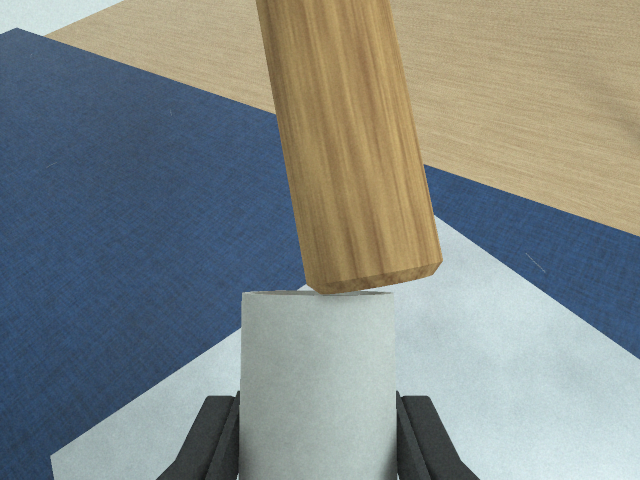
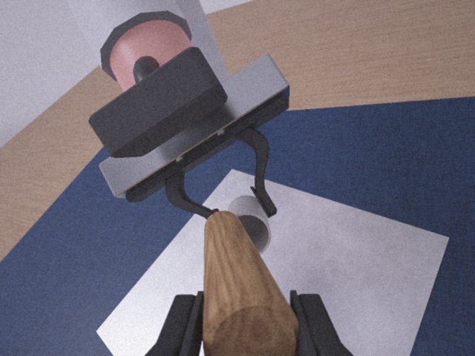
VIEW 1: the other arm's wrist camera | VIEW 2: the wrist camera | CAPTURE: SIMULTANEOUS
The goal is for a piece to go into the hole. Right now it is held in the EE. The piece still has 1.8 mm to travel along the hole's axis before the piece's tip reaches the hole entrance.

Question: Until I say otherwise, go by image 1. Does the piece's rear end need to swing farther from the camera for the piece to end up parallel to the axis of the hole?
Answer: Yes
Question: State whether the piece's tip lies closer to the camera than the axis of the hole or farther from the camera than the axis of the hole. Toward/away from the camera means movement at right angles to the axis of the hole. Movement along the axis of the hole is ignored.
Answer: Closer
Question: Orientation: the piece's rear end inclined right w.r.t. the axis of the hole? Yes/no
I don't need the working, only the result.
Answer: No
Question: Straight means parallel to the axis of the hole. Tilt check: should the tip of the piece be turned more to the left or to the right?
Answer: left
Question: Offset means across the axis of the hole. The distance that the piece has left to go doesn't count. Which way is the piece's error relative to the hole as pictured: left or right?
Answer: Right
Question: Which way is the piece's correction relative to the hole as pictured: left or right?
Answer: Left
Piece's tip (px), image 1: x=375, y=283
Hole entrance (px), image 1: x=317, y=292
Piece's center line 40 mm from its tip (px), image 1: x=330, y=52
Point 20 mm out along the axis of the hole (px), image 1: x=317, y=192
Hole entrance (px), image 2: x=246, y=235
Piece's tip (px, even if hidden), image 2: x=222, y=228
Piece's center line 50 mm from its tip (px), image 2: x=230, y=258
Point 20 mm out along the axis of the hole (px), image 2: x=247, y=250
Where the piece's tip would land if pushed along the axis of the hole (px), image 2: x=223, y=227
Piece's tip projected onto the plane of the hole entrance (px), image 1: x=375, y=294
